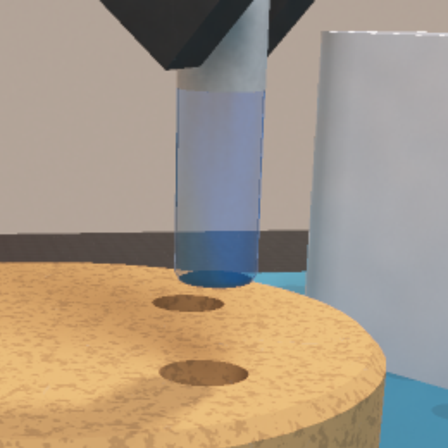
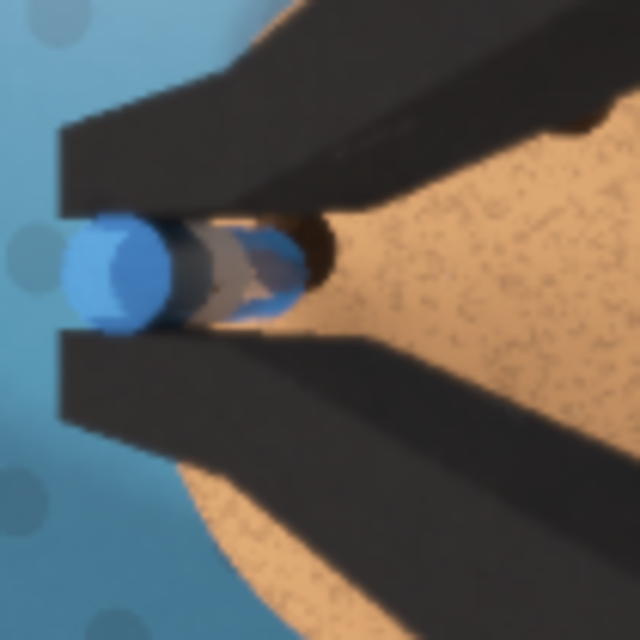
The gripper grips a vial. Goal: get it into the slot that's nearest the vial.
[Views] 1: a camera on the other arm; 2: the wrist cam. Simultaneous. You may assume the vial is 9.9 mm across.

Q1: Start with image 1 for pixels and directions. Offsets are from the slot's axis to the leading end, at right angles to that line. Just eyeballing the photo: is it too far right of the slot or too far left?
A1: It's too far right.
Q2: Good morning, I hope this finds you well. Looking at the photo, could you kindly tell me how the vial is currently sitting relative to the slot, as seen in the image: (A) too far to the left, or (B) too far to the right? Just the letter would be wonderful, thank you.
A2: B
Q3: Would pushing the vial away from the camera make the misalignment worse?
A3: Yes
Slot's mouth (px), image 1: [203, 372]
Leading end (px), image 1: [215, 279]
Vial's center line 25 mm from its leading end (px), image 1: [221, 57]
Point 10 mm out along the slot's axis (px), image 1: [206, 291]
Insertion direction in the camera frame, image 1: [-0.03, 0.93, 0.37]
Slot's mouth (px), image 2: [291, 250]
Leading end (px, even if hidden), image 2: [265, 274]
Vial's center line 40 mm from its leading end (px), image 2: [131, 274]
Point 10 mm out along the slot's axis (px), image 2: [267, 250]
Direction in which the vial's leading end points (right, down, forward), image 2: [0.35, 0.00, 0.94]
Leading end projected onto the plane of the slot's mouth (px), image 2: [292, 271]
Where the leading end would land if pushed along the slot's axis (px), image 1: [212, 367]
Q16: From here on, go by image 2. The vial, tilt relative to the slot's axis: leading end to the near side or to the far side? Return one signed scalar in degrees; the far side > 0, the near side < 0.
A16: 0
